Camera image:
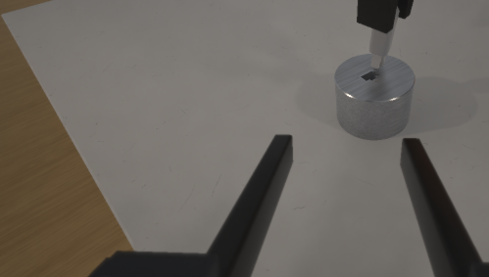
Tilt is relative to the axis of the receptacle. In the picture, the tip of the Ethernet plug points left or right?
left
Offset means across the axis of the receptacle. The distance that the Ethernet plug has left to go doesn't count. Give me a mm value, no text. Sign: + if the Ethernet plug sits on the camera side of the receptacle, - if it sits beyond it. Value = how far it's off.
-11.2
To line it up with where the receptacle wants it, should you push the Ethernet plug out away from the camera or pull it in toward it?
Pull in
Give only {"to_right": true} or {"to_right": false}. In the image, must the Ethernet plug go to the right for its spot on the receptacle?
{"to_right": false}
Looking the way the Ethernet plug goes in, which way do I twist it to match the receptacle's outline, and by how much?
Clockwise, 29°
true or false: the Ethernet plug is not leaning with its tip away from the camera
false
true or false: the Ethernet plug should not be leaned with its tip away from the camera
true
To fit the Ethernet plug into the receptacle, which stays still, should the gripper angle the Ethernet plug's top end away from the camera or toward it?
Angle the top end 10 degrees away from the camera.
